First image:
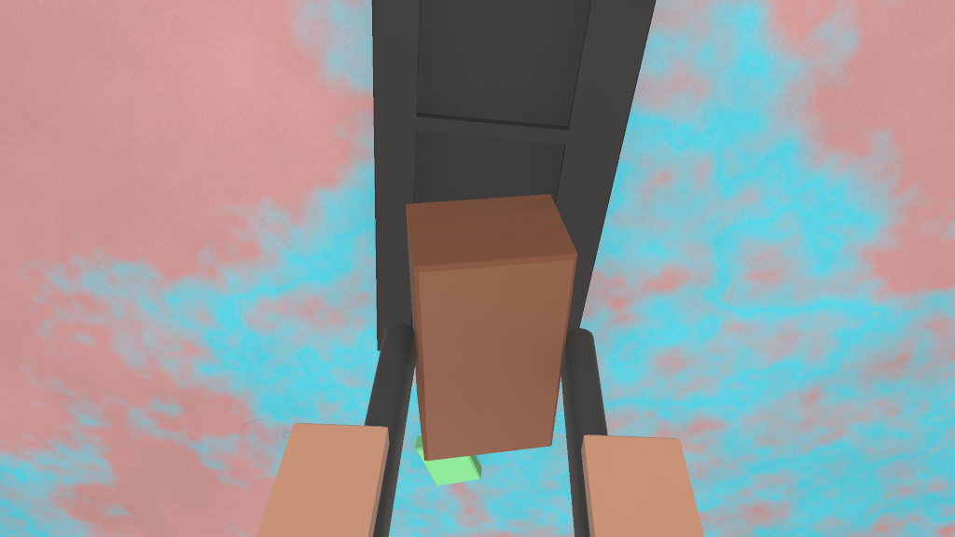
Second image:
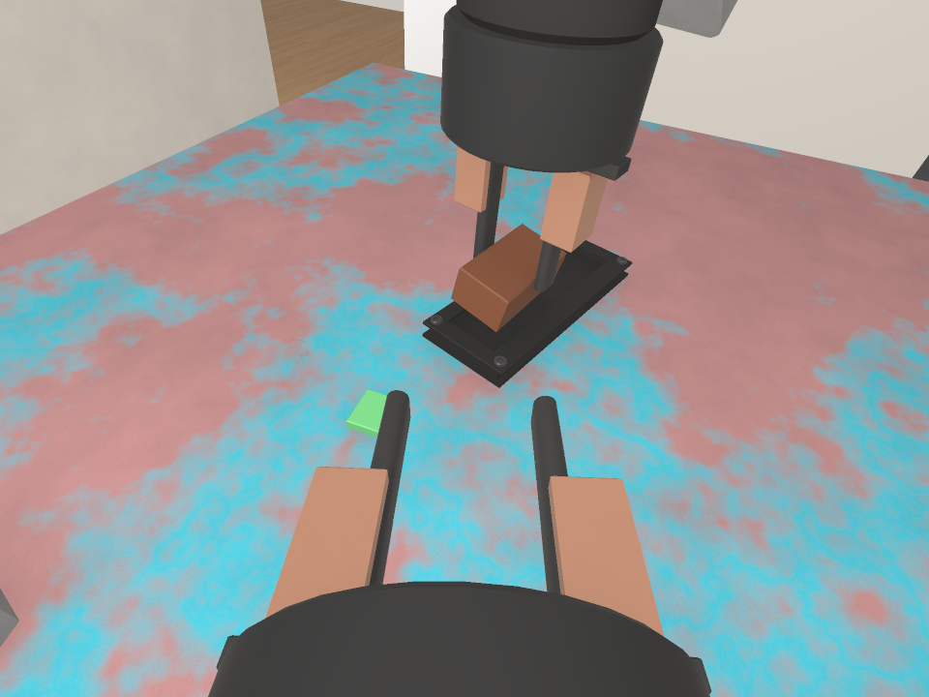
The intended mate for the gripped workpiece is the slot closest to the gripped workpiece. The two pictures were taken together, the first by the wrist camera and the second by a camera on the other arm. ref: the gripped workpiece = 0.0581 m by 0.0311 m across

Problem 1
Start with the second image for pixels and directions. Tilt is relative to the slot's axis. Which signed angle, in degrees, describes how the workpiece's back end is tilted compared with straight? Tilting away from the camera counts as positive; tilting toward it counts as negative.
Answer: -6°
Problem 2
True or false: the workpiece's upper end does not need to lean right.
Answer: true
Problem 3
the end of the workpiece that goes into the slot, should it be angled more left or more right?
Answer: right
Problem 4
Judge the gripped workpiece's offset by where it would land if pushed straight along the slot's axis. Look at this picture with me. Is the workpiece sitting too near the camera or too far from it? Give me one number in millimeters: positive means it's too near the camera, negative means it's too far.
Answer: +3 mm
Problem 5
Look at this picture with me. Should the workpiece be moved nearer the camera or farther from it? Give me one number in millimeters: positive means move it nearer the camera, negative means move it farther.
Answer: -3 mm
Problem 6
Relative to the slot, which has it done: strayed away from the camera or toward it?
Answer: toward
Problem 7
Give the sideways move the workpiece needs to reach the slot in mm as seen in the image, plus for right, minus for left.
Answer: +2 mm
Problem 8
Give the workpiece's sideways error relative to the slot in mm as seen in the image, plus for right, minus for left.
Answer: -2 mm
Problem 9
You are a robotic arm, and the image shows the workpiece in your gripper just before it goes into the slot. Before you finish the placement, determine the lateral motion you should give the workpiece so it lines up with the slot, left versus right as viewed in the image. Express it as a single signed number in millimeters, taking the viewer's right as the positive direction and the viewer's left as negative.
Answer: +2 mm
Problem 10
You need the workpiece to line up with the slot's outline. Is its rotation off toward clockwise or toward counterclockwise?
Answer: It's off toward counterclockwise.
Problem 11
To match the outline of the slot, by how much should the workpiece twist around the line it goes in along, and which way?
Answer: Clockwise, 4°.
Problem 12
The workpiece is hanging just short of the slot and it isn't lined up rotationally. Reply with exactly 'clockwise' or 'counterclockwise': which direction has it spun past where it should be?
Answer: counterclockwise
